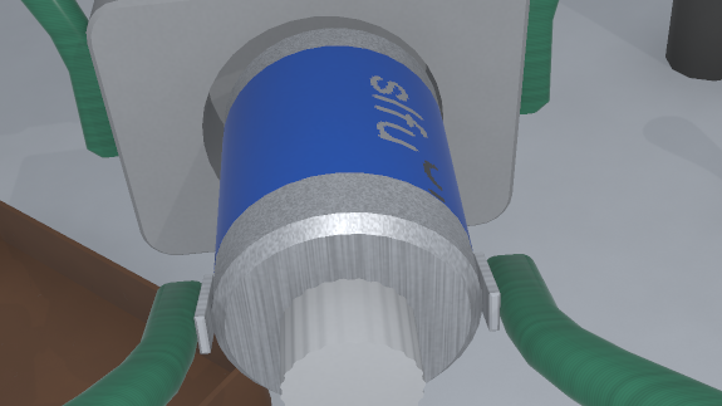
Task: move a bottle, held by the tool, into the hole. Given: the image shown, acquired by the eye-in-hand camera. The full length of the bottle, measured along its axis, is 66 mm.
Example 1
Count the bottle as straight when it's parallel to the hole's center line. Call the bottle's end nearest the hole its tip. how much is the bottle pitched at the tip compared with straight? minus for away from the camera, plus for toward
+2°
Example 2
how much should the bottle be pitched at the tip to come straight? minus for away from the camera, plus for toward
-2°
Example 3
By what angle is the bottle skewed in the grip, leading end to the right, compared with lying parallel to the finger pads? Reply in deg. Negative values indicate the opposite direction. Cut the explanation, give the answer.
0
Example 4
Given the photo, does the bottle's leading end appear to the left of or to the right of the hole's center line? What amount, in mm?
Right, 2 mm
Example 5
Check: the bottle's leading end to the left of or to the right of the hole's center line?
Right
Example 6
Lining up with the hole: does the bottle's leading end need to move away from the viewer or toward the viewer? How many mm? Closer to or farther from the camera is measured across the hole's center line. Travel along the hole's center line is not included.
Away, 3 mm
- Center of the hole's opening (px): (323,132)
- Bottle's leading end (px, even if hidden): (331,122)
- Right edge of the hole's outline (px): (443,116)
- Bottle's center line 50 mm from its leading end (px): (346,309)
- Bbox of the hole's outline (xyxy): [202, 16, 442, 227]
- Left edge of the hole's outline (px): (205,147)
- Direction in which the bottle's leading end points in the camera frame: [-0.03, -0.73, 0.68]
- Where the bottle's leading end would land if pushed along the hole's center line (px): (331,118)
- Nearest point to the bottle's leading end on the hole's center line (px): (323,136)
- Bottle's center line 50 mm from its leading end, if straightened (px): (354,301)
